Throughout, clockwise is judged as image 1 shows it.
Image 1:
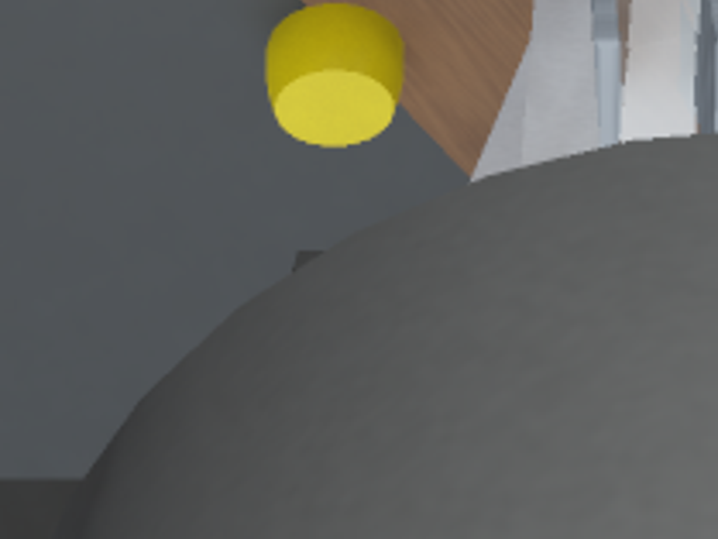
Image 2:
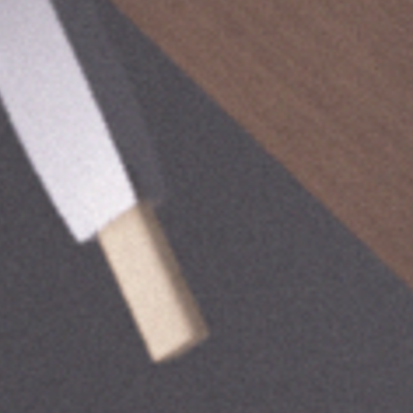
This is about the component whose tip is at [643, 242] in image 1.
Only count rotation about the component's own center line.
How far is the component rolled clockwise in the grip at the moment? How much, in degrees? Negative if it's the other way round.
-17
